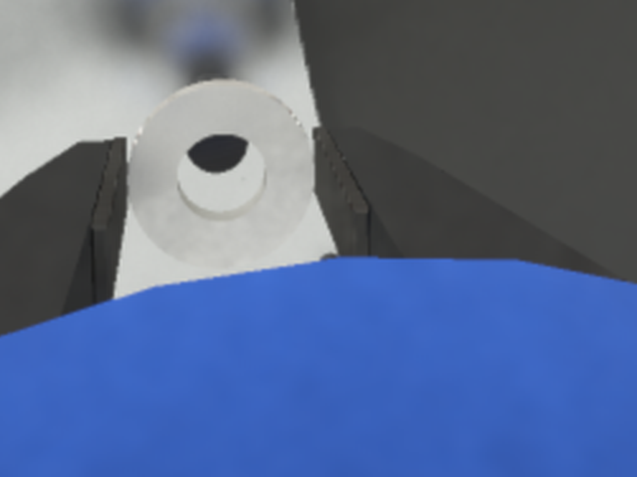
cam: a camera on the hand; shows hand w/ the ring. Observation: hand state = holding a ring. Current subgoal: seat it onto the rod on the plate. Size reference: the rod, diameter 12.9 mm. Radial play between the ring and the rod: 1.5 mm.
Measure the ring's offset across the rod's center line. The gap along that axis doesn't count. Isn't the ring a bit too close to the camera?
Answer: Yes
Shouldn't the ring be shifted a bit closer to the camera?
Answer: No
